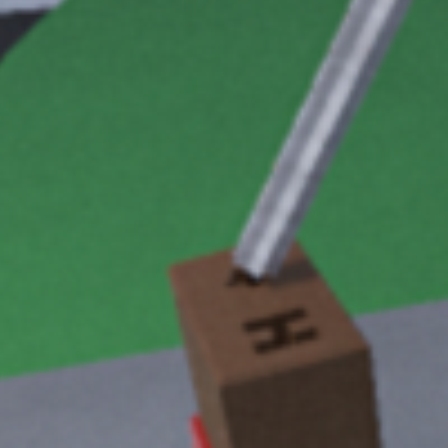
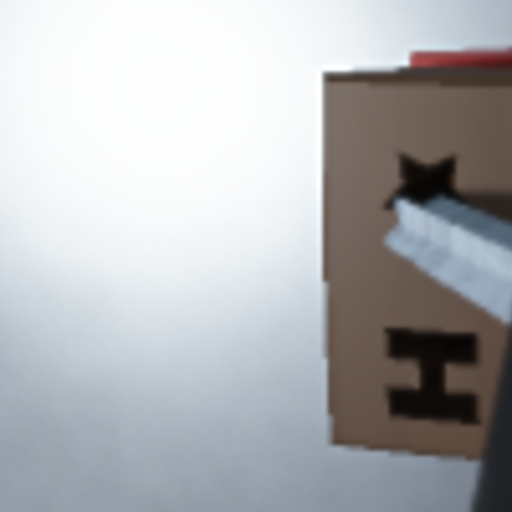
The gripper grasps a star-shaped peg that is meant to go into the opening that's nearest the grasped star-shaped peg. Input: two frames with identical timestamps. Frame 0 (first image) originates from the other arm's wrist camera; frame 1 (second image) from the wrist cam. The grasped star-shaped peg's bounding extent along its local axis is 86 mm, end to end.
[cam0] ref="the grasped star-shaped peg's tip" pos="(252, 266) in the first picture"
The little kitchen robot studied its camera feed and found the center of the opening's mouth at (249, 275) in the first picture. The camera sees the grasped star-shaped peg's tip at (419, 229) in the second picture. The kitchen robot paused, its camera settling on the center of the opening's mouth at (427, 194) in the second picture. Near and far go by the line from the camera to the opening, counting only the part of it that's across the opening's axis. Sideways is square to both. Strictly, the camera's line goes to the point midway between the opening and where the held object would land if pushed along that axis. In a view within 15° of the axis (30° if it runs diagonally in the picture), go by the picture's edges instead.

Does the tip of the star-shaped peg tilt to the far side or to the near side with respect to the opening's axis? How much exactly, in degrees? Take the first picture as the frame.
6.8 deg to the near side
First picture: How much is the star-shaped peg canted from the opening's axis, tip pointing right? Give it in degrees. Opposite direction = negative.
-33.7
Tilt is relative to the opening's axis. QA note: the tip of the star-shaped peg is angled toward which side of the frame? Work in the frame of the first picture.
Left
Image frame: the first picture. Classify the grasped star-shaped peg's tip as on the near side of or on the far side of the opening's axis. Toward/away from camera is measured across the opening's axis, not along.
Near side
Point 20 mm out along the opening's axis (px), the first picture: (232, 180)
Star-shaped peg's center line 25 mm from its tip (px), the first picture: (311, 144)
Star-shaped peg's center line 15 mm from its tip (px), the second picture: (457, 249)
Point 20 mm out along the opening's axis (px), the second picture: (367, 215)
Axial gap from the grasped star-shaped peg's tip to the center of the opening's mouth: 3.7 mm
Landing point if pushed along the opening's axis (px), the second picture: (429, 224)
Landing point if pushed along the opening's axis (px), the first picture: (255, 283)
